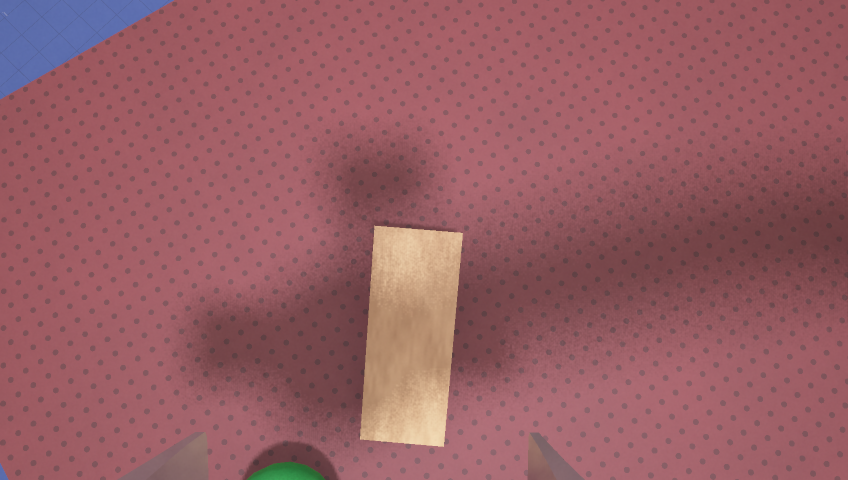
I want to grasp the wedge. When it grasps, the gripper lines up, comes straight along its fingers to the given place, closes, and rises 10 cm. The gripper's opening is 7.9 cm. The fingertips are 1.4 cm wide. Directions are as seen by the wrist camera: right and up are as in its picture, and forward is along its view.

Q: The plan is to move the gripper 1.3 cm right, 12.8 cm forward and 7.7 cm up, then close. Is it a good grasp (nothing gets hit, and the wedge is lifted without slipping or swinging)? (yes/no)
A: no

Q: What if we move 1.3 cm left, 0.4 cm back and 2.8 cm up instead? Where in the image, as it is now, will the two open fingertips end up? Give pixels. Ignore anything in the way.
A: (148, 346) and (476, 347)

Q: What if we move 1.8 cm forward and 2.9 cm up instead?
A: (231, 330) and (516, 330)

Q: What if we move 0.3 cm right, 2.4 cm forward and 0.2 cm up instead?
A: (249, 420) and (524, 421)

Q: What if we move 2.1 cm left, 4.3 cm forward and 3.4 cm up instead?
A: (192, 301) and (439, 302)
